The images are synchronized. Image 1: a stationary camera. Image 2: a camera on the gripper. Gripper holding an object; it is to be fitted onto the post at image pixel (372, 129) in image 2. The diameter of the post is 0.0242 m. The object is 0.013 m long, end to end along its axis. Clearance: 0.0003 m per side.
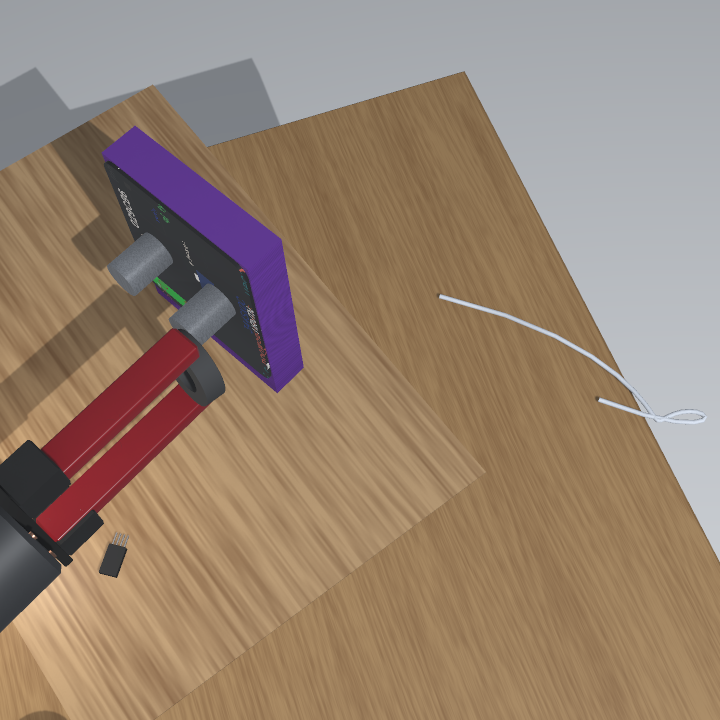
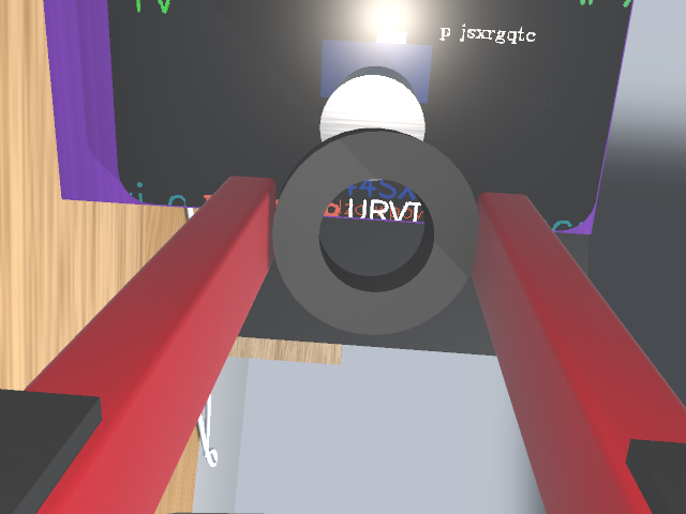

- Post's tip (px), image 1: (183, 333)
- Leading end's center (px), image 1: (201, 361)
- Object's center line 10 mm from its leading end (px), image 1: (187, 371)
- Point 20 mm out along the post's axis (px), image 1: (158, 357)
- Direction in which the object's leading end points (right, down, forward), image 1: [0.74, -0.56, 0.37]
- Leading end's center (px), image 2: (371, 224)
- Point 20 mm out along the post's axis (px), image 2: (369, 144)
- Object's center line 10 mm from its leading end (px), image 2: (375, 233)
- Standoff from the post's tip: 6 mm
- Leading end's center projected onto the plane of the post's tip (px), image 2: (372, 217)
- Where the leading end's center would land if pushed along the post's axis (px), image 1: (208, 354)

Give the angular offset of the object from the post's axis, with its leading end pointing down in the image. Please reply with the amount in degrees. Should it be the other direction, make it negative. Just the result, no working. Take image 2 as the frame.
5

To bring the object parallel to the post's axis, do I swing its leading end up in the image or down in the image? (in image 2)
Up

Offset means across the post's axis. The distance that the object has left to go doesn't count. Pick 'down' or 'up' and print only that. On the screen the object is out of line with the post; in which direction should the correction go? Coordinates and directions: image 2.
up

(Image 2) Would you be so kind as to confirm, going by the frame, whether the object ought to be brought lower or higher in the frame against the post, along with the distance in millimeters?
Higher, 21 mm

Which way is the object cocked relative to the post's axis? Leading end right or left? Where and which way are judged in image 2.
Left

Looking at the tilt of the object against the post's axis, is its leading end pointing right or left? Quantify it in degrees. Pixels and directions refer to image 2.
Left, 6 degrees
